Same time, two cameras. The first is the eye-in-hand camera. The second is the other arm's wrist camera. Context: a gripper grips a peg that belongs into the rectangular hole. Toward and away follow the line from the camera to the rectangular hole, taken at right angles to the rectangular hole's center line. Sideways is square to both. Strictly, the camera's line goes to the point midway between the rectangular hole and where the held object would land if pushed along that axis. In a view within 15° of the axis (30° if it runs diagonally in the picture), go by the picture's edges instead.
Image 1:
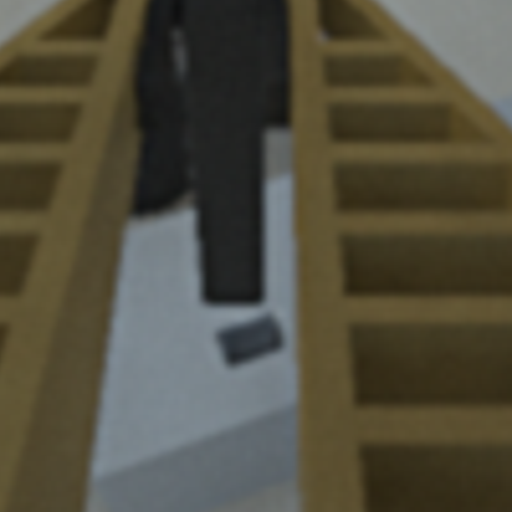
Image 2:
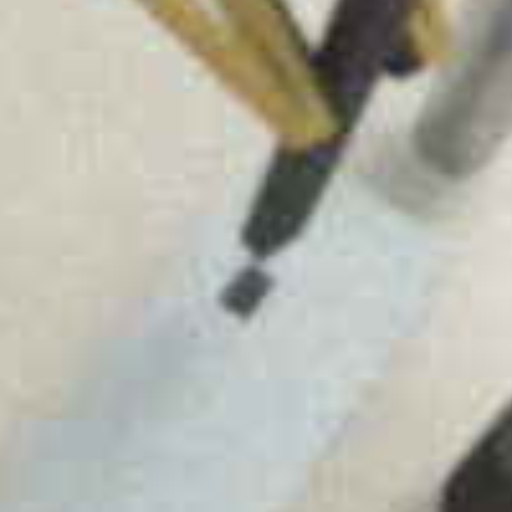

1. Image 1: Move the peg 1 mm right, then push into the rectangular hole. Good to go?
Not yet. Tilt the peg's tail end 6 deg left and 2 deg toward the camera, pivoting on its tip. Roll it 19 deg counterclockwise, as seen from its tail end. Then make that move, and push it straight in.
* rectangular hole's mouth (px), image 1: (251,338)
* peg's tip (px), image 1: (233,287)
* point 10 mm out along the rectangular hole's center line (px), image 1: (243,308)
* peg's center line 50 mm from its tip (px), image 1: (223,44)
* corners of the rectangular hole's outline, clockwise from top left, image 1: (215,331), (274,309), (288,346), (228,368)
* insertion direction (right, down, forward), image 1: [0.09, 0.60, 0.79]
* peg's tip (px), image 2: (270,236)
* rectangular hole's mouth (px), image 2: (246,290)
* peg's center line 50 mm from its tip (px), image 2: (337,87)
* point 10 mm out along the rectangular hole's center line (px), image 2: (259,262)
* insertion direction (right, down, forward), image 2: [-0.02, 0.47, 0.88]
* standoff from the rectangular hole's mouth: 17 mm
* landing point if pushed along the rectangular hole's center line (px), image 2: (247,286)
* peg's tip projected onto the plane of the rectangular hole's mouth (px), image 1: (248,341)
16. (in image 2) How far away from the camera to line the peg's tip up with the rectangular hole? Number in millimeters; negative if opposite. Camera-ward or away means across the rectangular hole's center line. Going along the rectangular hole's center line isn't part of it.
-1
